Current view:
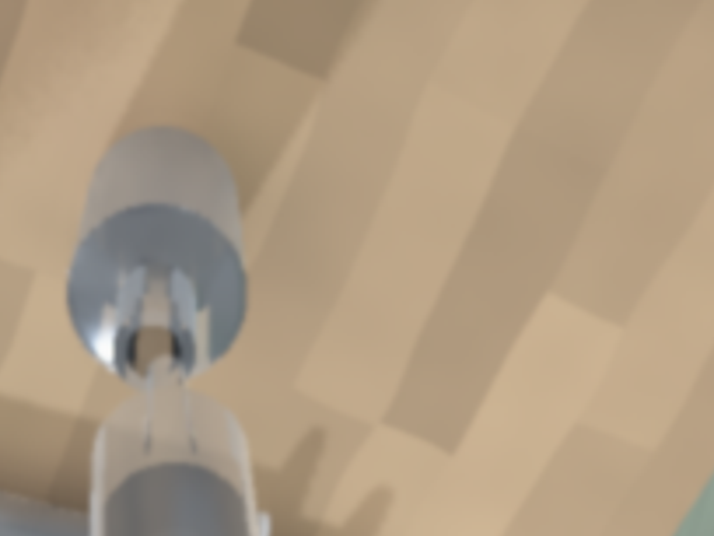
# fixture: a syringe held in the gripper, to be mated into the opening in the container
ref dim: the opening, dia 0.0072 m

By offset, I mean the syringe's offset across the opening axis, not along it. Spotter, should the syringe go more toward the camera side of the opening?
Yes
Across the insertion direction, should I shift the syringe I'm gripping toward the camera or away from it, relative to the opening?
I should shift it toward the camera.
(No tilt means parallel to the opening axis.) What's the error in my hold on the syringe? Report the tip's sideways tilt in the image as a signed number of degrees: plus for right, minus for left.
-2°
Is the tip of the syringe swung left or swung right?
It's swung left.
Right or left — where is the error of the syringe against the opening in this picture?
Right
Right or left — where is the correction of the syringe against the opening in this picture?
Left
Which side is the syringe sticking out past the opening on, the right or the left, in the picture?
right
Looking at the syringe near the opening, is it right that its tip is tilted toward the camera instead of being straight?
Yes
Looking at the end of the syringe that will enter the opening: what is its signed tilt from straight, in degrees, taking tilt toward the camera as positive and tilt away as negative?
5°
